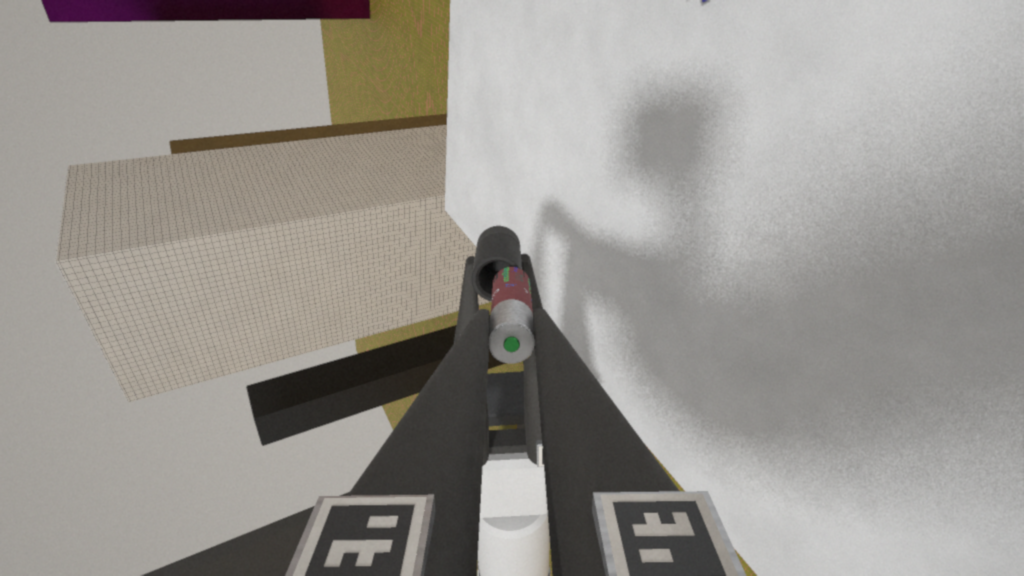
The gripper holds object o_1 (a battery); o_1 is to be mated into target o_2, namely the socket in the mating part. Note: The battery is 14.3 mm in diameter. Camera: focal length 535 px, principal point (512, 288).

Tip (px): (511, 283)
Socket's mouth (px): (496, 279)
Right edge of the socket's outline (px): (515, 280)
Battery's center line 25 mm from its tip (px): (511, 309)
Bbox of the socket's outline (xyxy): [478, 262, 515, 296]
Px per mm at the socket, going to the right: 2.5
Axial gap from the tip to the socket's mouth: 4.1 mm
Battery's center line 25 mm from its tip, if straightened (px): (512, 312)
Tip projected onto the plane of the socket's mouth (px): (511, 279)
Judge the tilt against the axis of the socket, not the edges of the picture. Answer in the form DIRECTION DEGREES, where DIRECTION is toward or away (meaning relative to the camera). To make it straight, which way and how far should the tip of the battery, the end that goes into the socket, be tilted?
toward 3
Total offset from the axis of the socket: 5.8 mm
